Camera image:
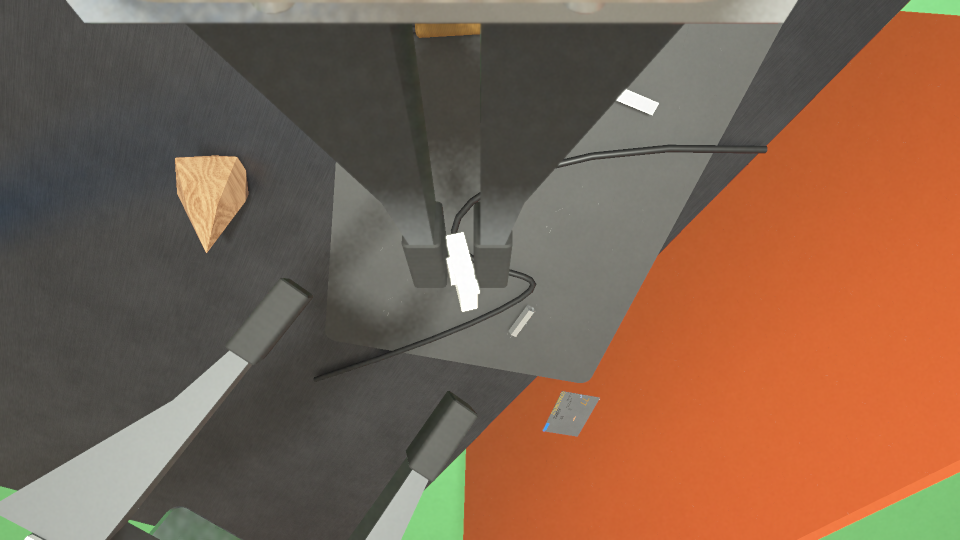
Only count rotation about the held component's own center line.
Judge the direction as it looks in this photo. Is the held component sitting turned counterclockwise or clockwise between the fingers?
Counterclockwise
